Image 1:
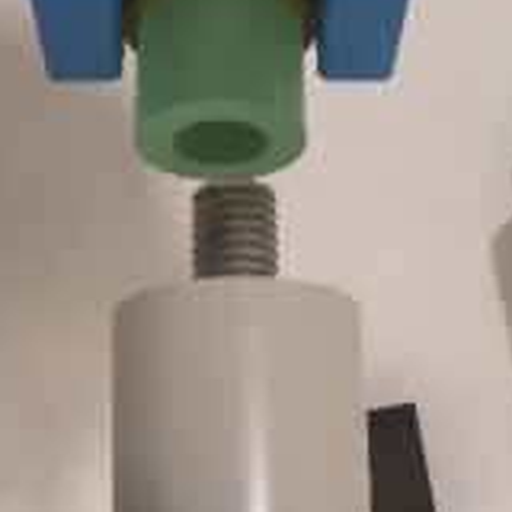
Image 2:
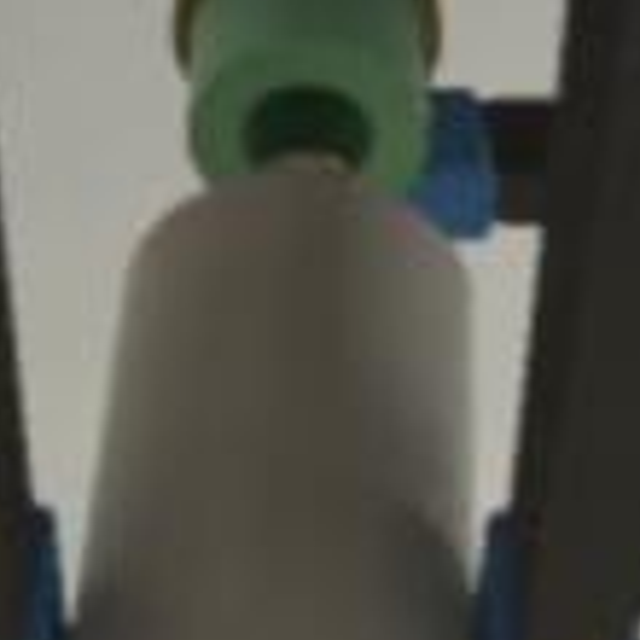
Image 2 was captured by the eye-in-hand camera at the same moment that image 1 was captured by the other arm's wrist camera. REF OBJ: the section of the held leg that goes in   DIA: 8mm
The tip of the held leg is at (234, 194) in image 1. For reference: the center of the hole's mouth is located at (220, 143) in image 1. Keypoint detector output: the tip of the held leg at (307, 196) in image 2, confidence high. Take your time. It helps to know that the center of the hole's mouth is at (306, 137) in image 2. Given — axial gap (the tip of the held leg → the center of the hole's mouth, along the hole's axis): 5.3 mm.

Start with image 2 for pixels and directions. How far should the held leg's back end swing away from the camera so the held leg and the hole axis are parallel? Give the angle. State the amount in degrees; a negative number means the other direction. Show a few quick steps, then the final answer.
If it were straight, the held leg would be seen about 37° from end-on
It's seen about 38° from end-on
Its back end leans 38 - 37 = 1° away from the camera, so its leading end points towards the camera
Final answer: -1
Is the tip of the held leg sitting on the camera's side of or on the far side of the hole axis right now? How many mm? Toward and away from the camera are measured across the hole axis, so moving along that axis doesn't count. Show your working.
Image 2: leading end at (307, 196), hole at (306, 137)
Image 1: leading end at (234, 194), hole at (220, 143)
Let g be the gap along the axis, d the offset away from image 2's camera, and s the offset to the right in image 2
s ≈ 0.0 mm
In image 2 it looks 4.1 mm out along the axis: 0.58 g + 0.81 d = 4.1
In image 1 it looks 4.7 mm out along the axis: 0.88 g + 0.02 d - 0.47 s = 4.7
Solving: g = 5.3 mm, d = 1.3 mm
Final answer: Far side, 1.3 mm
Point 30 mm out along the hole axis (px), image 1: (221, 461)
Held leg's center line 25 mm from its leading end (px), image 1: (239, 466)
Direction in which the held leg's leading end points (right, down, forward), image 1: [-0.02, -0.96, 0.29]
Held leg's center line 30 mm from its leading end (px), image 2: (282, 518)
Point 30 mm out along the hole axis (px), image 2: (304, 434)
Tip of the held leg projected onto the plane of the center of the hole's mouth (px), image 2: (307, 151)
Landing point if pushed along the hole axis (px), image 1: (233, 143)
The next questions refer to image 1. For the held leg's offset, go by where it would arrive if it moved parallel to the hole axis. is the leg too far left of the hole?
no
